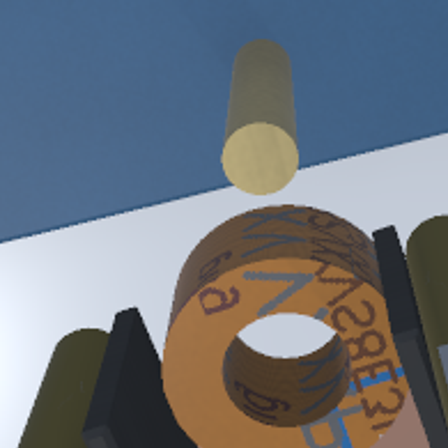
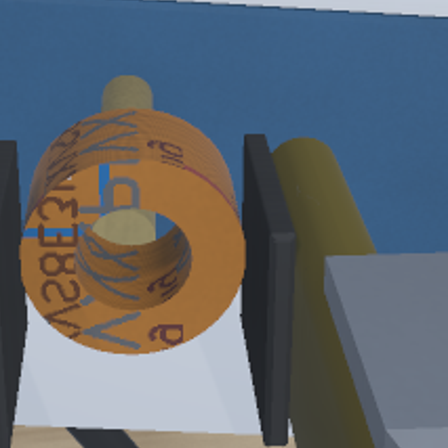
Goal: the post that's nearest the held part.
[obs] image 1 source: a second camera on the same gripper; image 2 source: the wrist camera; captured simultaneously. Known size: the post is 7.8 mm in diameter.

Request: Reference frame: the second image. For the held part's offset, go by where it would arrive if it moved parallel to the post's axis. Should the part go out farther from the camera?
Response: Yes
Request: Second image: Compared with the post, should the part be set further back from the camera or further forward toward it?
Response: Further back
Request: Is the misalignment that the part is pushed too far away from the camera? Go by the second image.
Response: No
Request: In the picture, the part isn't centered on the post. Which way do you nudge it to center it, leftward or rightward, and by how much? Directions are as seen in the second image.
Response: Leftward, 1 mm
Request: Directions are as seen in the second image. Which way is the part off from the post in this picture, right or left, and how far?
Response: Right, 1 mm
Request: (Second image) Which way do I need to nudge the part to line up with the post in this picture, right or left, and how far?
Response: Left, 1 mm
